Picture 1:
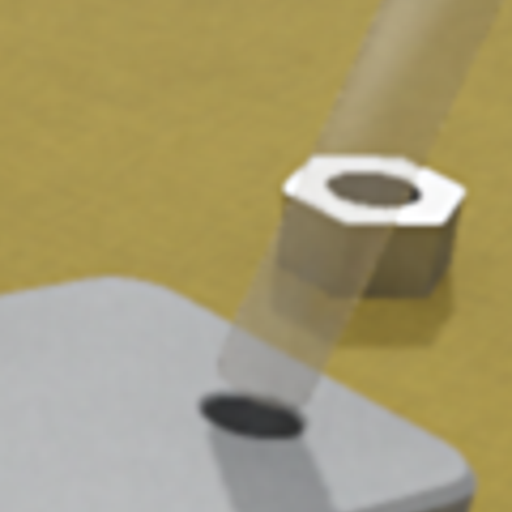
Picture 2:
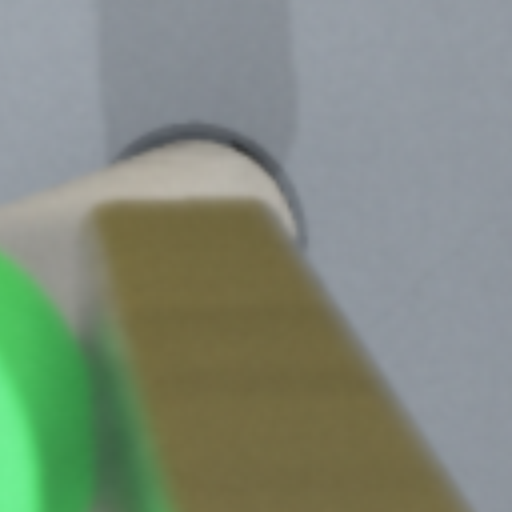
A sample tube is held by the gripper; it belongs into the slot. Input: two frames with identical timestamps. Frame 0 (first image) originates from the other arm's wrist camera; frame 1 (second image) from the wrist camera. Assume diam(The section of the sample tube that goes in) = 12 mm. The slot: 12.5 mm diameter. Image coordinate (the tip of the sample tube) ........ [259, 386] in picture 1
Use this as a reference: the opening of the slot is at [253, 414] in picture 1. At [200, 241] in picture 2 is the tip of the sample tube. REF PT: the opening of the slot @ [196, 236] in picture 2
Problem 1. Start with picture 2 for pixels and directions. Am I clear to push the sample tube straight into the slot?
No. Swing the sample tube's tail end 12 degrees to the right, pivoting on its leading end. Then guide it straight in.
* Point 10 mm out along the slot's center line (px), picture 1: [268, 339]
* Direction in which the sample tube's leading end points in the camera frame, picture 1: [-0.32, 0.84, 0.44]
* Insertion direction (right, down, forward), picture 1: [-0.11, 0.89, 0.44]
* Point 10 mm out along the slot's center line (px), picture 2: [209, 254]
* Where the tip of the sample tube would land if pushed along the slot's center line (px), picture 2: [195, 234]
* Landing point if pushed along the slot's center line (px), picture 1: [253, 414]
